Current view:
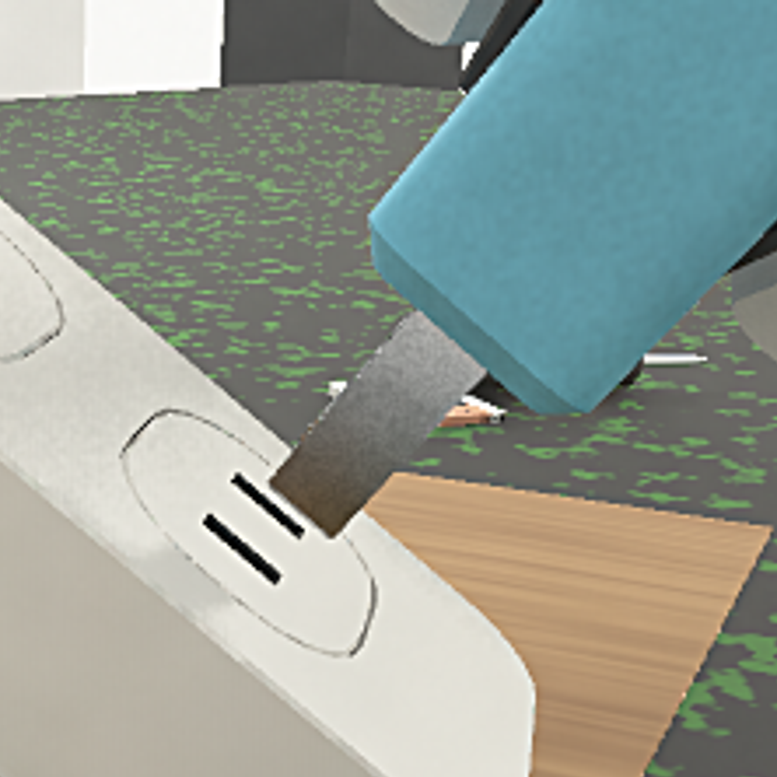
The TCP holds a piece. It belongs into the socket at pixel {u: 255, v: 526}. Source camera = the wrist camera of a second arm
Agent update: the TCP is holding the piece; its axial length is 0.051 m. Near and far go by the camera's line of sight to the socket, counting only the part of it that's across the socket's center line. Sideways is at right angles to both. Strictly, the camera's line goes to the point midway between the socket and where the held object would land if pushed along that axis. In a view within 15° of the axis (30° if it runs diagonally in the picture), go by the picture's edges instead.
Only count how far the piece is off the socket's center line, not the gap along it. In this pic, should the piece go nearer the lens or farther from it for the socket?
Farther
